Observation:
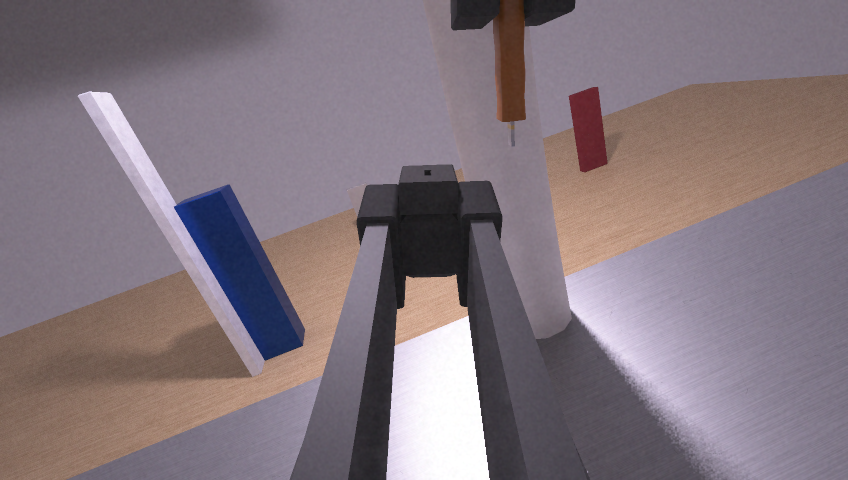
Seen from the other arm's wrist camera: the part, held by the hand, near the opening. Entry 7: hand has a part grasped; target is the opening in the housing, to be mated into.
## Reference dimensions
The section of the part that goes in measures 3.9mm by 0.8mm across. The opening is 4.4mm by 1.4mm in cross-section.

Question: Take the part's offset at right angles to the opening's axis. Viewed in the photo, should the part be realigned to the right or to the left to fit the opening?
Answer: Left

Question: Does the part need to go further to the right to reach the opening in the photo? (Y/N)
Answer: N

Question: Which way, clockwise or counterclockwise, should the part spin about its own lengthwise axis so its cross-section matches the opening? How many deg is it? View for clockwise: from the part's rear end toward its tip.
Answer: Unclear from this view: somewhere between 5.0 degrees clockwise and 24.0 degrees counterclockwise. A closer look or another angle would help.

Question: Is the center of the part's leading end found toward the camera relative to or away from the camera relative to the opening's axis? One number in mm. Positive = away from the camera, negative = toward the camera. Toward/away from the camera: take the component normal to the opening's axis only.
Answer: 9.5

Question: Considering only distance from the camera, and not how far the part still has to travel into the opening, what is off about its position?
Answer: It is too far from the camera

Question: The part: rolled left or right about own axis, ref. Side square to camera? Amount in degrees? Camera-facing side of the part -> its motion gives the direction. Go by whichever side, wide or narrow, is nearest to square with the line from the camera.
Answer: Can't tell exactly from this view: somewhere between 12.0 degrees left and 17.0 degrees right. A closer look or another angle would help.

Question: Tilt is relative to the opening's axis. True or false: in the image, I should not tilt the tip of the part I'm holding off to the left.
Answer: False

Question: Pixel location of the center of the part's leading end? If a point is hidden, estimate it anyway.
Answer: [511, 145]

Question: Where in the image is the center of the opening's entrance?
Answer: [427, 172]

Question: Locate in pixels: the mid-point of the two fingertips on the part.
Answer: [504, 21]

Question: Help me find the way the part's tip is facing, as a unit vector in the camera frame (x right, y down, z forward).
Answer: [0.12, 0.92, 0.38]

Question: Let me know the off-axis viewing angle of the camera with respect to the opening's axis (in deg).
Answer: 75.5 degrees

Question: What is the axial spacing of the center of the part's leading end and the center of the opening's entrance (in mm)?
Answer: 4.1 mm

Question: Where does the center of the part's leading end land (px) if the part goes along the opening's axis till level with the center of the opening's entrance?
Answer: [510, 162]
